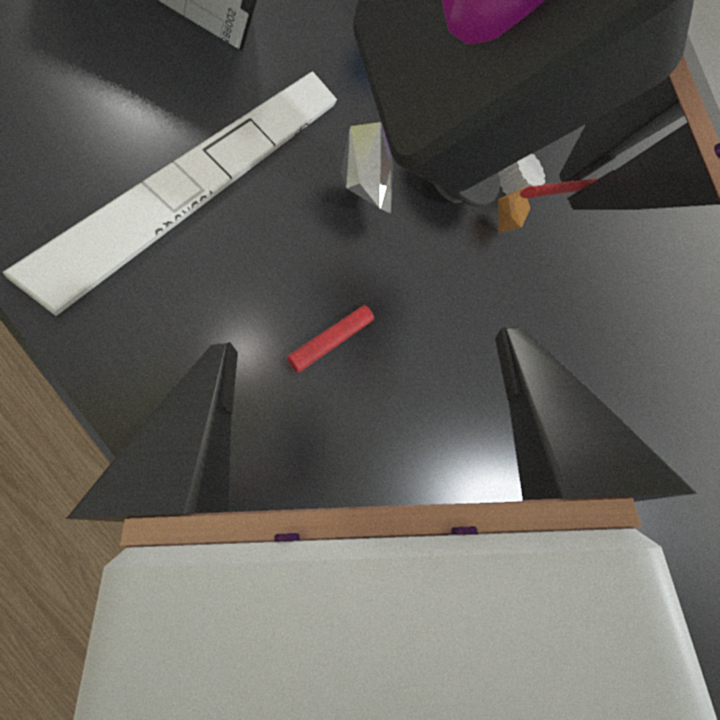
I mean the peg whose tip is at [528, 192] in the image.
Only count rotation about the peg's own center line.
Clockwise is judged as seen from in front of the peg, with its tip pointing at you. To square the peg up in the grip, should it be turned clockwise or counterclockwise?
counterclockwise
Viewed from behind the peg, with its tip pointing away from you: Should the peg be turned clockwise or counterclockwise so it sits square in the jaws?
clockwise
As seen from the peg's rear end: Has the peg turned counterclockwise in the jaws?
yes
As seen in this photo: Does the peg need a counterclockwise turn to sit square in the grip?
yes
